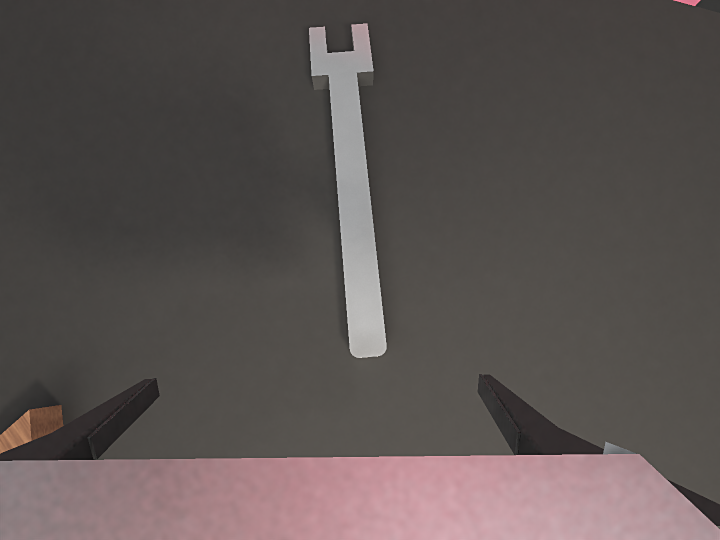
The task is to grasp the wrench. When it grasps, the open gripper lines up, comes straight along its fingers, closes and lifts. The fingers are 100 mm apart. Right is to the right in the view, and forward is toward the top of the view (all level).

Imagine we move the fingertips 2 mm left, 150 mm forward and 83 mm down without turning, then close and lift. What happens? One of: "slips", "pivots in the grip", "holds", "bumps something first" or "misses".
holds
